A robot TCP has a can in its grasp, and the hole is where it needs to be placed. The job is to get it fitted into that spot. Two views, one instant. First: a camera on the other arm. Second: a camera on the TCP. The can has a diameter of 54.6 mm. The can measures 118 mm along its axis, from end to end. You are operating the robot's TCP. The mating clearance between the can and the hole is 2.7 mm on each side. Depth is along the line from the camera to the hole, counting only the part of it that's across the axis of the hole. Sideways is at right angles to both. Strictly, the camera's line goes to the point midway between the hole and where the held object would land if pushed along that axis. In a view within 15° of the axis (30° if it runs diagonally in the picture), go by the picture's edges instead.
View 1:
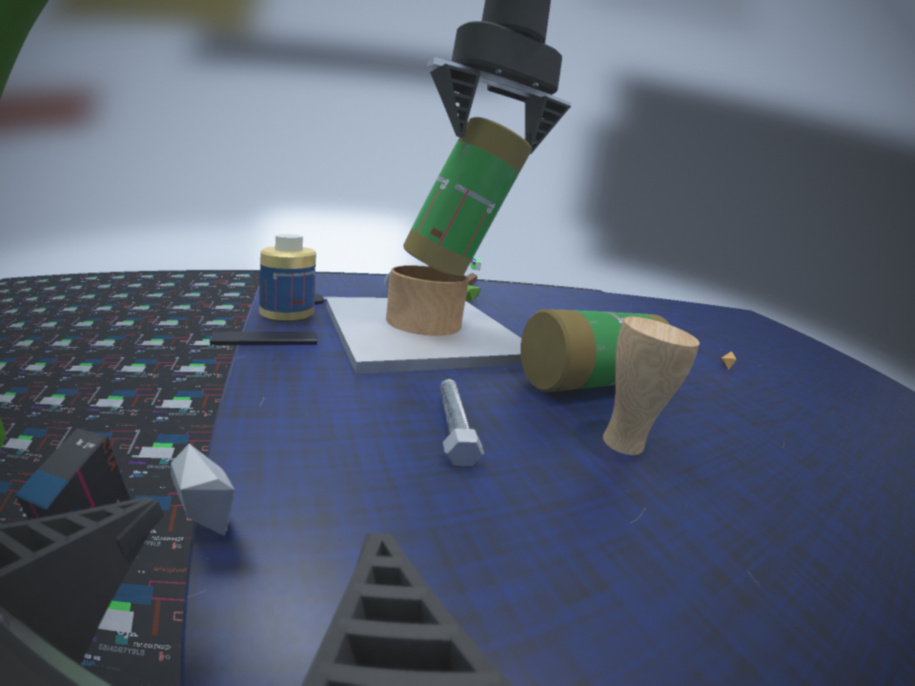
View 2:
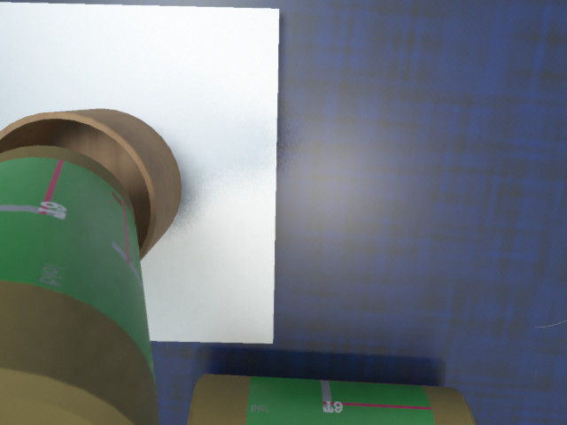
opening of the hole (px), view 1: [429, 273]
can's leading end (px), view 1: [432, 262]
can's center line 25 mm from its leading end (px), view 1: [446, 234]
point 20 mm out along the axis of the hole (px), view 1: [433, 248]
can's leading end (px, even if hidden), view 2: [49, 225]
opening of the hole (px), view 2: [64, 206]
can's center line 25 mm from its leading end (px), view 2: [39, 256]
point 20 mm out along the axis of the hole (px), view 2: [36, 219]
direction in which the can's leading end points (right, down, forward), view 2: [-0.31, -0.33, 0.89]
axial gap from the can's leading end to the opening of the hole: 9.9 mm
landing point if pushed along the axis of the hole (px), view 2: [61, 218]
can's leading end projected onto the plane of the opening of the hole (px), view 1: [430, 274]
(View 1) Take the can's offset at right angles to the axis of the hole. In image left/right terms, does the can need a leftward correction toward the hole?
Yes
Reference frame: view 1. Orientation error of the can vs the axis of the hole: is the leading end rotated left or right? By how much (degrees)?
19° left
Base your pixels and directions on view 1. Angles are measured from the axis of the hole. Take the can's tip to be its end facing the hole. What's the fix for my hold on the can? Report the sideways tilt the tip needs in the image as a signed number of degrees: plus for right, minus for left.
19°
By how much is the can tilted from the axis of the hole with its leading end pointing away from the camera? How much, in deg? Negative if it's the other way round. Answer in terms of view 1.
-1
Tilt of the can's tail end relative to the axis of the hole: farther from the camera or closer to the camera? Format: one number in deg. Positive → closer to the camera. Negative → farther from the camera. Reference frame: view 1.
-1
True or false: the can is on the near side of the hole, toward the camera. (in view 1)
True
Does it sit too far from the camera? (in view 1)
No.
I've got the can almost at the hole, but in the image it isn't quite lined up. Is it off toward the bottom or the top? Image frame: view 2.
bottom
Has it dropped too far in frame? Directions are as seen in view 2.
Yes
